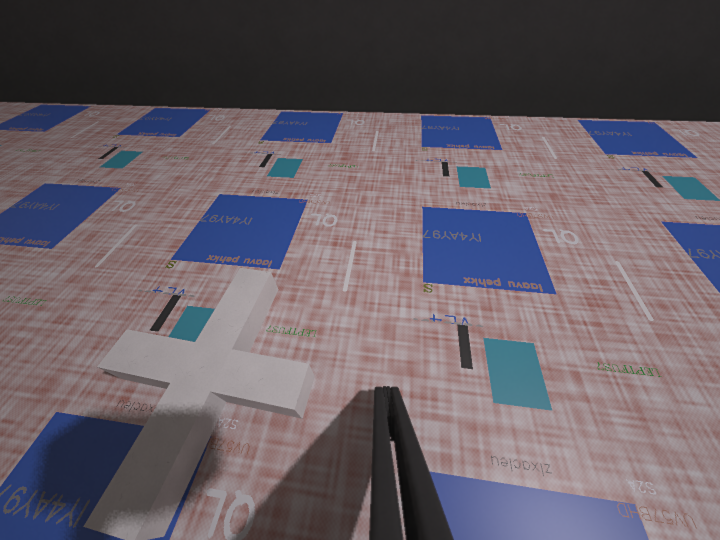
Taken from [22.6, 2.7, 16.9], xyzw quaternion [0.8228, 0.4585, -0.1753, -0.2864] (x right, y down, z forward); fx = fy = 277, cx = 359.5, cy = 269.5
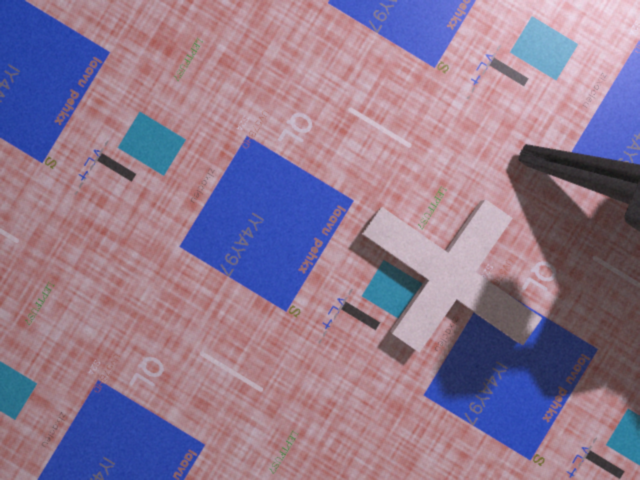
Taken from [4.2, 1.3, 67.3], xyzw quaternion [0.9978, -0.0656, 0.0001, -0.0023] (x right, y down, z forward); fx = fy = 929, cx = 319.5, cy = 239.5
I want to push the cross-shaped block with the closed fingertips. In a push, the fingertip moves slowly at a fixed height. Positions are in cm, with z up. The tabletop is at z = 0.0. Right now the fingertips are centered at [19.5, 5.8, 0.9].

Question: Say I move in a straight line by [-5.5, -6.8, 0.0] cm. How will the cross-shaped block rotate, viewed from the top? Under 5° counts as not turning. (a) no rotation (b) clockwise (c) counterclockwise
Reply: a

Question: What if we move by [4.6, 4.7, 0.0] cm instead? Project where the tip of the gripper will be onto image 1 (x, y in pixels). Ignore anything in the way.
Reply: [515, 427]

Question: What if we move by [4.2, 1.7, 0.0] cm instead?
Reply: [466, 457]

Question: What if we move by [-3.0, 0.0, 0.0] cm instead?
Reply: [357, 350]
